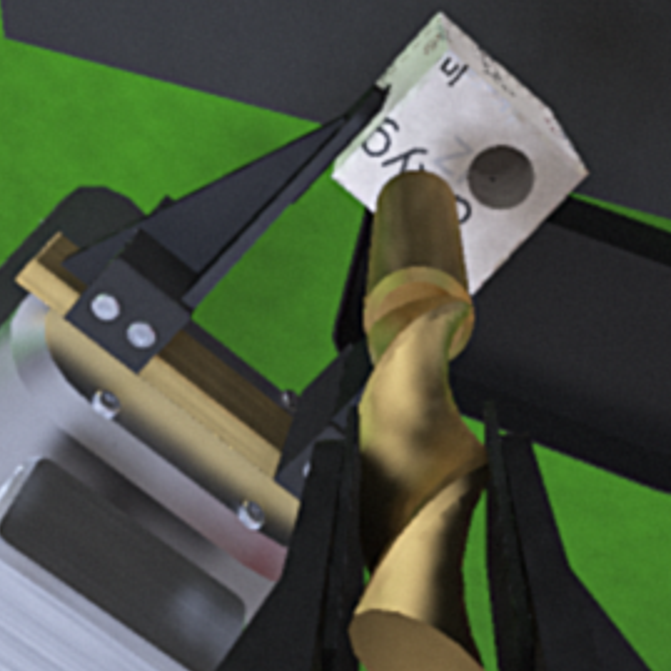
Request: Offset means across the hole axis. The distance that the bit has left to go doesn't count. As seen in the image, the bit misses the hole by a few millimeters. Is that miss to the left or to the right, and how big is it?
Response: To the left, 13.0 mm

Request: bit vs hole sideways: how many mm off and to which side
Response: 13.0 mm, left

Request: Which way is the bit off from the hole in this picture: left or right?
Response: left

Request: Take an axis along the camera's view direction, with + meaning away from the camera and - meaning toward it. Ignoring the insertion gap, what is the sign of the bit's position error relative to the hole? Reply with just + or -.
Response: -

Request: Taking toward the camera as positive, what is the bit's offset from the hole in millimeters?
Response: 7.6 mm
